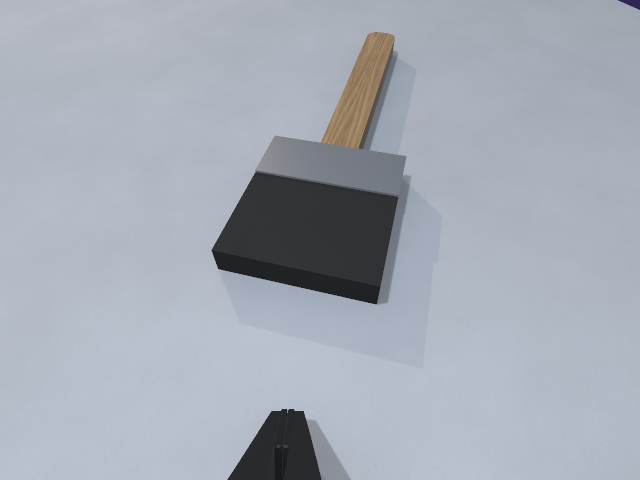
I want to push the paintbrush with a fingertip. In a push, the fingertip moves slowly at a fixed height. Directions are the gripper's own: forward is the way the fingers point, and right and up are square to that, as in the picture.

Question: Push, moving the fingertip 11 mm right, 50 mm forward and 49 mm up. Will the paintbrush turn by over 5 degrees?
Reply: No.

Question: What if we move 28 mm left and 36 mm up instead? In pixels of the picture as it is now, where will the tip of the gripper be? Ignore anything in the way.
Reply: [183, 304]

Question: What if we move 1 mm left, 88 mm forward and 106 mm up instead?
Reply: [297, 113]
